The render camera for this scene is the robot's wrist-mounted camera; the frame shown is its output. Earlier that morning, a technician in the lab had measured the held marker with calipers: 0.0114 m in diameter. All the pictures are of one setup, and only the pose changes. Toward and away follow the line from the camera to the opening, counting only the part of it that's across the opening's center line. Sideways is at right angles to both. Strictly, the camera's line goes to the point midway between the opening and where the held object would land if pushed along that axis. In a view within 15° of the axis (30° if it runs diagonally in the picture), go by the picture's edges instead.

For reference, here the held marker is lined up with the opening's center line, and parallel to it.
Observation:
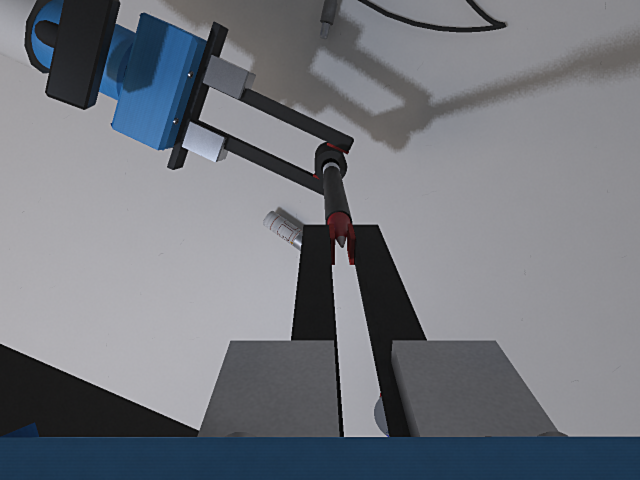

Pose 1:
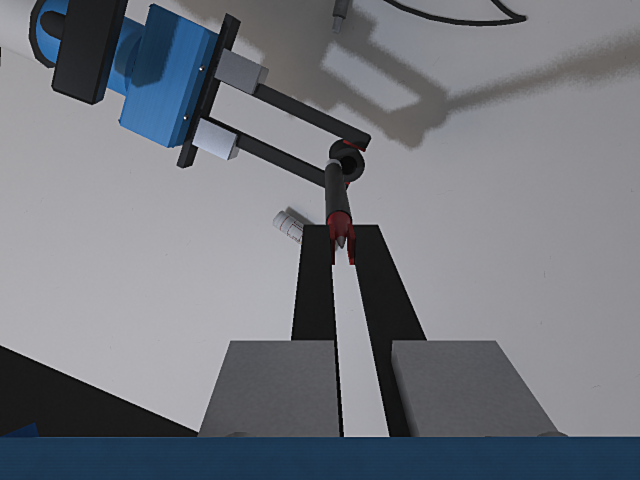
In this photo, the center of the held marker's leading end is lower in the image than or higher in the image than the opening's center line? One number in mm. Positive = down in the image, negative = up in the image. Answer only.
+0.9

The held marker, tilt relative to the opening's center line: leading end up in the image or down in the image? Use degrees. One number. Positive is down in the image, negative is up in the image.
-1

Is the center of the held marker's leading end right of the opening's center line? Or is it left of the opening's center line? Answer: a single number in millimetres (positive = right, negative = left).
-10.1

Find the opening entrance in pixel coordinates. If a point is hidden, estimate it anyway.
(347,165)

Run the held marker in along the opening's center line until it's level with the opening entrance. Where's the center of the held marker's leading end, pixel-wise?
(332,166)

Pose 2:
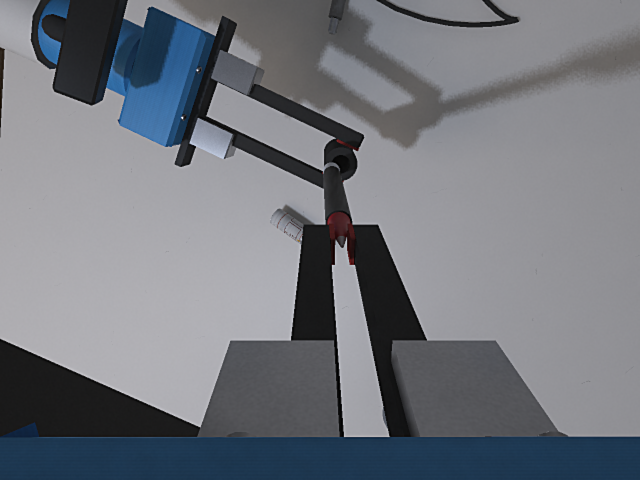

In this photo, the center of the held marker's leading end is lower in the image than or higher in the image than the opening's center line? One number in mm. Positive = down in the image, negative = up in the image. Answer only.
+2.8

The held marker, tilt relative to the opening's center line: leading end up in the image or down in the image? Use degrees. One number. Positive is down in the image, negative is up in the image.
0

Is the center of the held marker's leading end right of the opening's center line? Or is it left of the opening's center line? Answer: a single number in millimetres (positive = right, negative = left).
-6.8

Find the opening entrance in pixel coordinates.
(340,164)

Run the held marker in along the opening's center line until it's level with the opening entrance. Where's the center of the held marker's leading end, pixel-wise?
(331,168)

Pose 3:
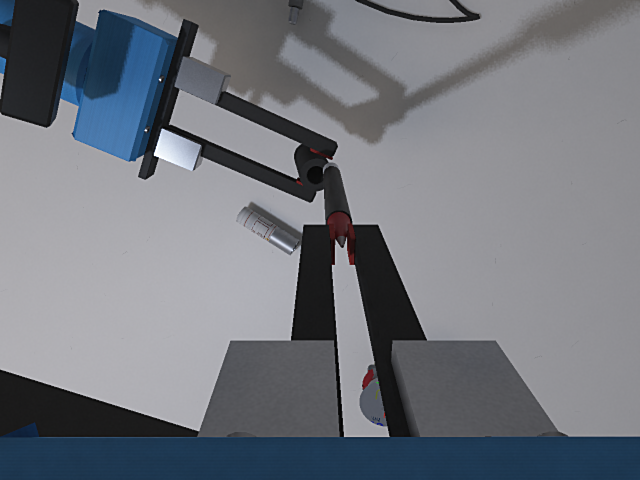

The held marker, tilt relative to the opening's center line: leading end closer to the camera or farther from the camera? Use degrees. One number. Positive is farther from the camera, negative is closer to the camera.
+8

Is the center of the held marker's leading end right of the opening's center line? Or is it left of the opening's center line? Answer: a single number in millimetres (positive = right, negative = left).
+10.6

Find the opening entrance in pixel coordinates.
(316,175)

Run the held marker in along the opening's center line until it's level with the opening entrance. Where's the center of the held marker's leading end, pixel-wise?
(330,169)

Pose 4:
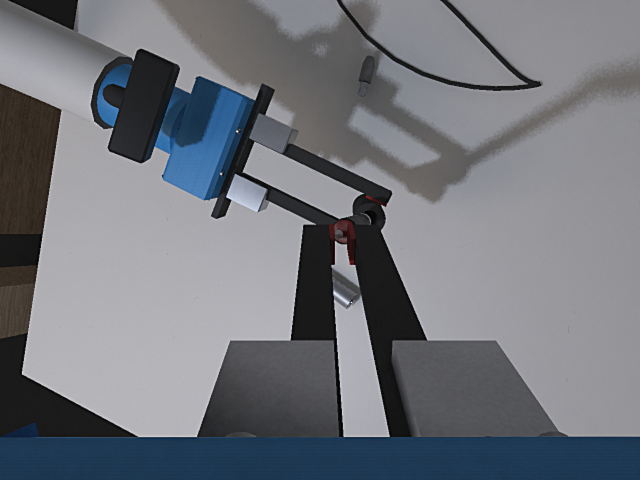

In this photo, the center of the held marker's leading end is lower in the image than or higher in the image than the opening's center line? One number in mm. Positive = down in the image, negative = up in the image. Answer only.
-0.5

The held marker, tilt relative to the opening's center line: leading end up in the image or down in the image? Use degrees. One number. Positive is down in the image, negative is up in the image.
+10

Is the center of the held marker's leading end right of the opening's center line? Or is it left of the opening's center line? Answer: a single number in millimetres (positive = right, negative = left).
-5.3

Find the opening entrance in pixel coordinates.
(369,219)

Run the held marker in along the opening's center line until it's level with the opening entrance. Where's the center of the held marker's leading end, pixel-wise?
(362,218)

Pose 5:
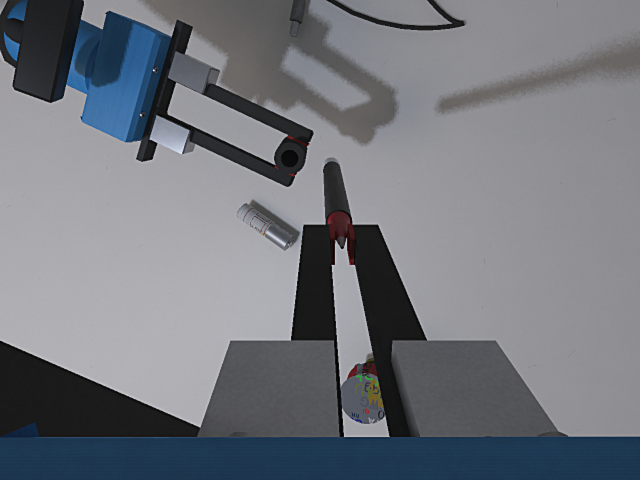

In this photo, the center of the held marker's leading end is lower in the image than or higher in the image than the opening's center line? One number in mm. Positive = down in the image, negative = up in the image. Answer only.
0.0

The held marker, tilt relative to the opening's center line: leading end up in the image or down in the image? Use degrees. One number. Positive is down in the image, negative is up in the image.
-2

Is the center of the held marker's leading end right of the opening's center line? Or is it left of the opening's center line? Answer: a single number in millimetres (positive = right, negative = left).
+30.1

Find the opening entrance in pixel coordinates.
(289,158)

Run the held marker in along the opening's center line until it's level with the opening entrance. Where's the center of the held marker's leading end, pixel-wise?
(330,158)

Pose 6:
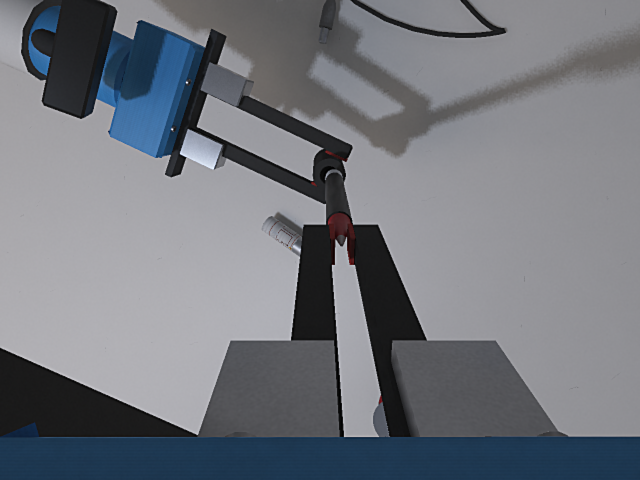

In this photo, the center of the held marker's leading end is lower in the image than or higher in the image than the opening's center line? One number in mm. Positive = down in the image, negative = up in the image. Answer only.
-0.2

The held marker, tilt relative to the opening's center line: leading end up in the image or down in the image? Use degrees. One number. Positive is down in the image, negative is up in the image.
+2

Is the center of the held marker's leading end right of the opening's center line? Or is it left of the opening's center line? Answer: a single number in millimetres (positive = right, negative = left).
+3.0

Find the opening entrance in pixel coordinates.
(329,175)

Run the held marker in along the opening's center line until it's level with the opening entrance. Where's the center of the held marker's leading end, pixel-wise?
(333,174)

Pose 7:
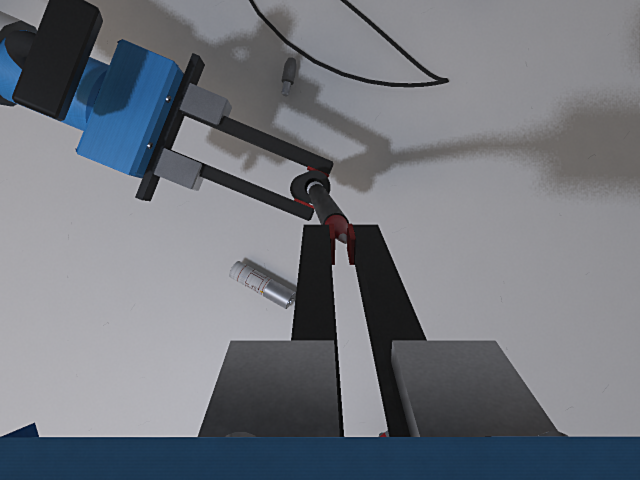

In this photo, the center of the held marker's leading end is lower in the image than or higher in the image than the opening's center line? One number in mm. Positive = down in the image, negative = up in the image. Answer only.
+1.9

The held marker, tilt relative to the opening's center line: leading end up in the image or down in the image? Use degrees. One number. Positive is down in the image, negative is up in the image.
-9

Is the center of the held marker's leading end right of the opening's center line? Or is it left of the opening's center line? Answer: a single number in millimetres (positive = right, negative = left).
0.0

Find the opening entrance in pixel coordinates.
(314,187)

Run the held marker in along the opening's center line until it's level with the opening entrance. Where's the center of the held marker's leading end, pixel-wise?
(314,189)
